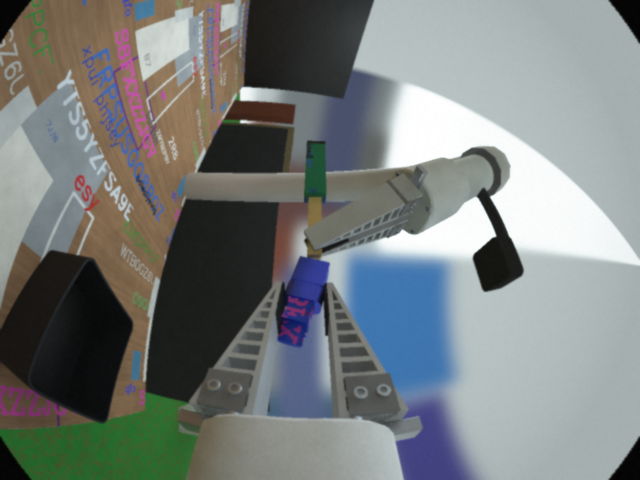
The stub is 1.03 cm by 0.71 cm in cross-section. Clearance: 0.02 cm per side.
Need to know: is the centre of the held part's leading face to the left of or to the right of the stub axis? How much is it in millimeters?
Left, 0.1 mm

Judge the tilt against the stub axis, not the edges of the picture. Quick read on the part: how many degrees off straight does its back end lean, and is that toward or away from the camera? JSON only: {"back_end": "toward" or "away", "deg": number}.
{"back_end": "toward", "deg": 17}

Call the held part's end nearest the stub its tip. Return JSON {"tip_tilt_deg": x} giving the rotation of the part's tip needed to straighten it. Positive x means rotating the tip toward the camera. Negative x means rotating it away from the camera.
{"tip_tilt_deg": 17}

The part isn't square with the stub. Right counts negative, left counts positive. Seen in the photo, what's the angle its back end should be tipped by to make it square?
-14°

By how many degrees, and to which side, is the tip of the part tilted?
14° to the right
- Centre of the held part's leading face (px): [314, 267]
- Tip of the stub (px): [314, 258]
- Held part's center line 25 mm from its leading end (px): [304, 297]
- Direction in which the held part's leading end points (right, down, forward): [0.23, -0.65, 0.72]
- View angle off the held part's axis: 51°
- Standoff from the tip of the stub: 7.2 mm
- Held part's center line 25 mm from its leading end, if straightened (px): [314, 302]
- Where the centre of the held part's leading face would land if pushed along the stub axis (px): [314, 257]
